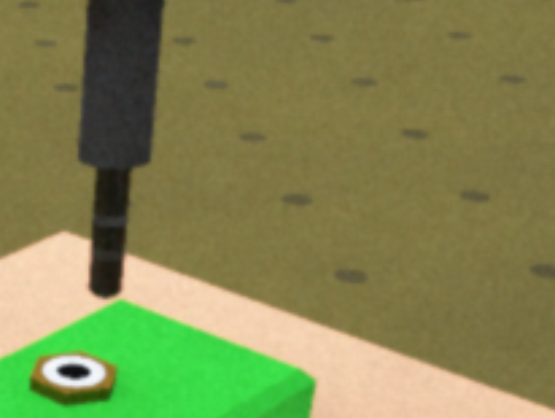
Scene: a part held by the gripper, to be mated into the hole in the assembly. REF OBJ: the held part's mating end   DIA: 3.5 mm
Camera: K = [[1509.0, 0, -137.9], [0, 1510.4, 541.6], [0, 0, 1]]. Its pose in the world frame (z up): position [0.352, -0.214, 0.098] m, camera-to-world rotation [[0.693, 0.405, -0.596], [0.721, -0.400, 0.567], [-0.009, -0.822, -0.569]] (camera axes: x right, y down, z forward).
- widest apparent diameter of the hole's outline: 37 px
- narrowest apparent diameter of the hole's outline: 17 px
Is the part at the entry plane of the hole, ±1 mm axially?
no
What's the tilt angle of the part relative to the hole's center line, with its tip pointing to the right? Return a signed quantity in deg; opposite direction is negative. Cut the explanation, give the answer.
1
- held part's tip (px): (104, 294)
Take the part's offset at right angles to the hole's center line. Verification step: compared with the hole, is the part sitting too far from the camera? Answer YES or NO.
YES
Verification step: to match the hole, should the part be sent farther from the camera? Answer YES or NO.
NO
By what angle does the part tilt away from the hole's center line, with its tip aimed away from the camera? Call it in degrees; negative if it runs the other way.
-5
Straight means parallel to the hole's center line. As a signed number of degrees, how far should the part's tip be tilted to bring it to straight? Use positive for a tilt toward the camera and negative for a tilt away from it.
-5°
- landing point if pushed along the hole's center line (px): (98, 365)
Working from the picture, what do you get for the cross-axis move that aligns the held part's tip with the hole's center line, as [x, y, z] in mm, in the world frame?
[-0.9, -3.0, 0.0]
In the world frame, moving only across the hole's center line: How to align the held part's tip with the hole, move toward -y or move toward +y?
-y
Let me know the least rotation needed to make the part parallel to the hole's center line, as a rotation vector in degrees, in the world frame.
[3, 4, 0]
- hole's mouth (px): (73, 371)
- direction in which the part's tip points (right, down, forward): [0.01, 0.87, 0.50]
